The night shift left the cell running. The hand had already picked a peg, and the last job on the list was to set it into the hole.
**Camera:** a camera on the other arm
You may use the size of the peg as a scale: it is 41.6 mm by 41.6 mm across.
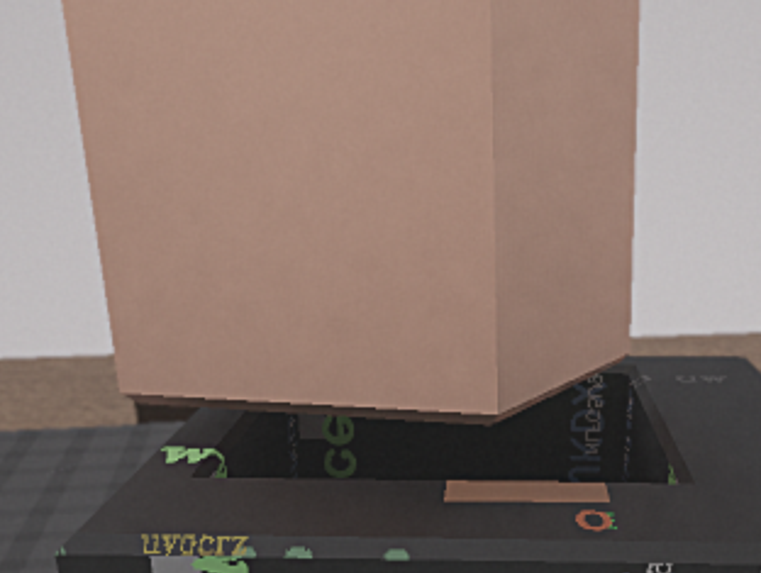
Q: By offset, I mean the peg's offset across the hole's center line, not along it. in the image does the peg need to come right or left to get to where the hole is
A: right
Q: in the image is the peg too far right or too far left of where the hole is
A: too far left
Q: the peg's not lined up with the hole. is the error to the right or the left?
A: to the left
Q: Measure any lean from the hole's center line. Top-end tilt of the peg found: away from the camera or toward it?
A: The top end is tilted 6° away from the camera.
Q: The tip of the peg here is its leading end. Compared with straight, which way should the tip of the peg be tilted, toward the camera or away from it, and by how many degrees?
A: Away from the camera, 6°
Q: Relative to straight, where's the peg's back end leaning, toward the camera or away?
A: It's leaning away from the camera.
